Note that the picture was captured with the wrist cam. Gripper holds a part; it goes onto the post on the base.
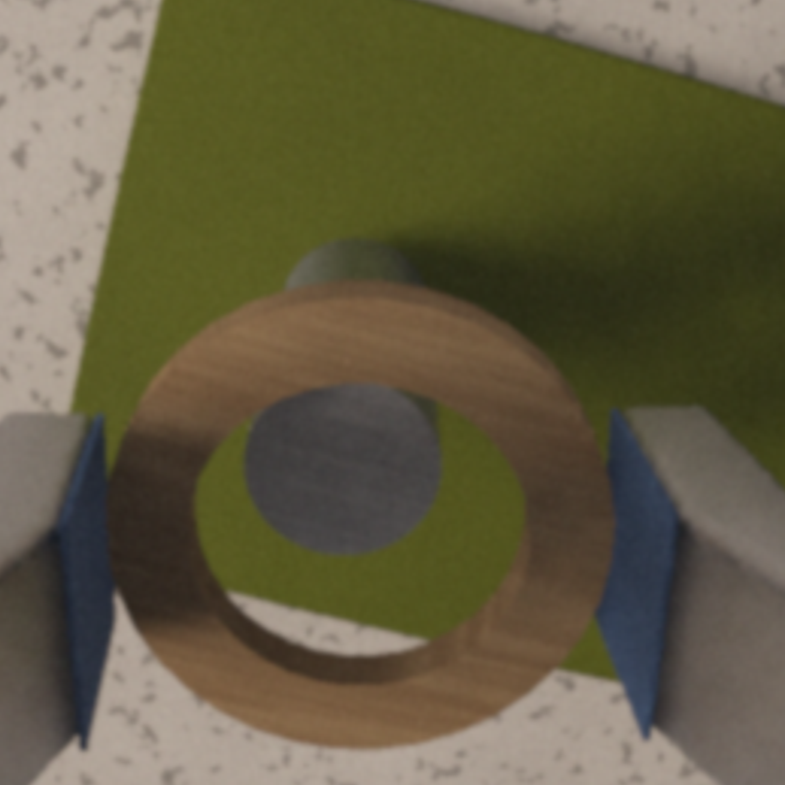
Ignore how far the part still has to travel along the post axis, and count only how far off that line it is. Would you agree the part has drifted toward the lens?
No
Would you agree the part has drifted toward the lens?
No
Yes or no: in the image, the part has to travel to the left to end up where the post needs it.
Yes
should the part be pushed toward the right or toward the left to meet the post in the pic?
toward the left
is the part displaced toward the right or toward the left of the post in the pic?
toward the right
